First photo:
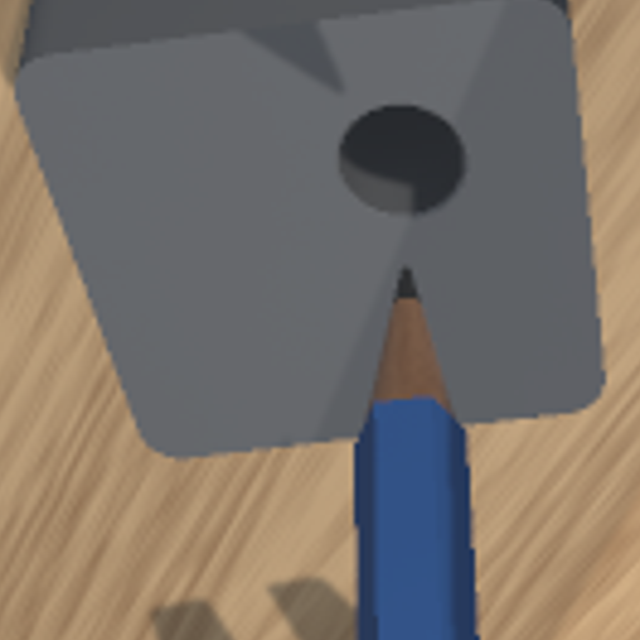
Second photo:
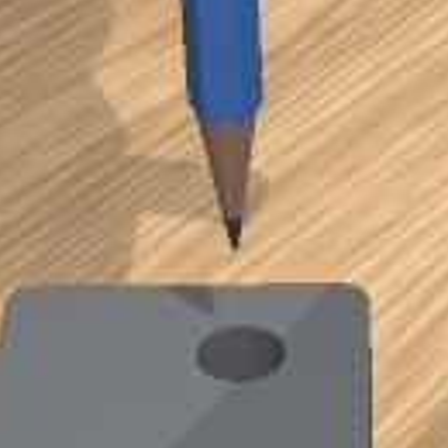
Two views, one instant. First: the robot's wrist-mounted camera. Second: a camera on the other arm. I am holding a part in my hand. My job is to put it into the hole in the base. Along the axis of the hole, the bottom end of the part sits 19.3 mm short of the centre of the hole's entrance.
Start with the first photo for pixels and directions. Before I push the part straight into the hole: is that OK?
Yes. It's lined up and straight, so guide it straight in.
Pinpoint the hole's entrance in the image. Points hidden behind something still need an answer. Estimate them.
(401, 163)
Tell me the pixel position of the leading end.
(406, 271)
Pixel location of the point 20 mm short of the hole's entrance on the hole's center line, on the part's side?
(404, 278)
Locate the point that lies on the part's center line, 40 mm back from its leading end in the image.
(414, 552)
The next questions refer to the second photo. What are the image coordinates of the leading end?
(235, 247)
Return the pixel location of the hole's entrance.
(240, 352)
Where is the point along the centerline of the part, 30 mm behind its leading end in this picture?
(223, 71)
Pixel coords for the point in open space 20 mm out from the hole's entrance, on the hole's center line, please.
(233, 245)
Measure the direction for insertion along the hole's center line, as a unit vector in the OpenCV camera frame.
[0.06, 0.78, 0.63]
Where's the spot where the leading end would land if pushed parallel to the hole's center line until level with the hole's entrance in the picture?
(241, 350)
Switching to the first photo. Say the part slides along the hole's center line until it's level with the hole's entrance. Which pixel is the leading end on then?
(402, 160)
